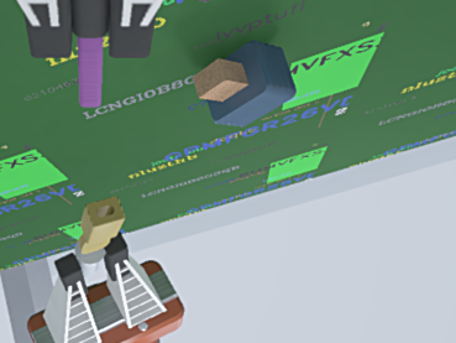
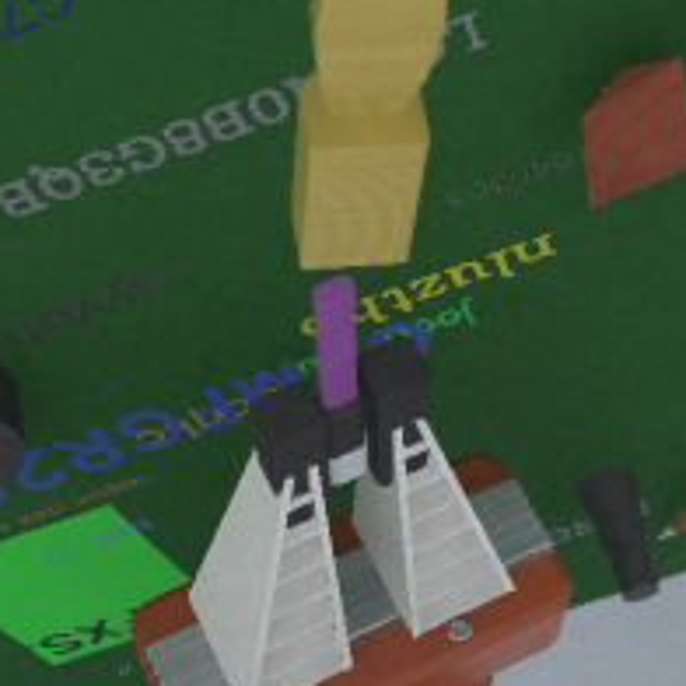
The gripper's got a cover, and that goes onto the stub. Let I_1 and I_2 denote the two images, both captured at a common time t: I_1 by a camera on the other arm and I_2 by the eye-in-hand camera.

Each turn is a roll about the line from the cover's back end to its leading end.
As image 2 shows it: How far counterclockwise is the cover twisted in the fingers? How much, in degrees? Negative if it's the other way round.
+8
